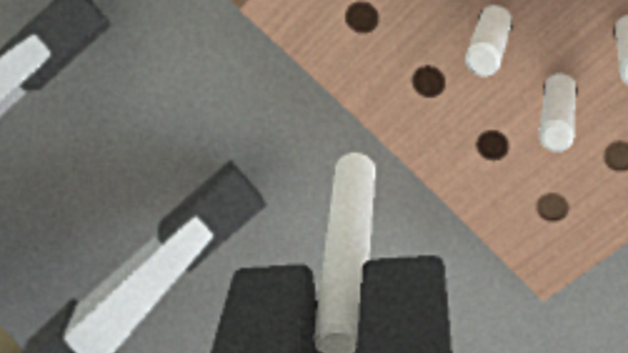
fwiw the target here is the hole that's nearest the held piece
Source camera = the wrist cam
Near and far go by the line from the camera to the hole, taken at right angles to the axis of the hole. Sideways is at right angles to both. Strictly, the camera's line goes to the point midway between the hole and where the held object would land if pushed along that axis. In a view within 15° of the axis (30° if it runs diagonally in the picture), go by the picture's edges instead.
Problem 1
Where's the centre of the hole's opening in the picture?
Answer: x=428, y=81
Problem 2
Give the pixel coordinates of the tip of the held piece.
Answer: x=355, y=166
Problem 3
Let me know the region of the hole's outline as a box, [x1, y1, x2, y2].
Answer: [411, 65, 445, 97]
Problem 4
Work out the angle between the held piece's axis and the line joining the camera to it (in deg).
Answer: 33.3
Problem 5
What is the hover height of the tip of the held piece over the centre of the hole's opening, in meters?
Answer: 0.045
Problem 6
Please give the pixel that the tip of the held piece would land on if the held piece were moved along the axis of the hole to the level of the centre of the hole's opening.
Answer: x=409, y=67
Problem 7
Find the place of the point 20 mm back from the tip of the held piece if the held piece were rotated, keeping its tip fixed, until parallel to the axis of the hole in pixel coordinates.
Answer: x=320, y=232
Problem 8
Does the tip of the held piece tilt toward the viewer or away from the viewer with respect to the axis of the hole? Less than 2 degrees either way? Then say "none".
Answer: Toward
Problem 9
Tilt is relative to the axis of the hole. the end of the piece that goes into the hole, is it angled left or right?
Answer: left
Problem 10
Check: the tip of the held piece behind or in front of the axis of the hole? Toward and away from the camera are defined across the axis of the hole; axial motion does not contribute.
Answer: In front
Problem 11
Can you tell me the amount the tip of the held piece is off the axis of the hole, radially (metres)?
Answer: 0.005
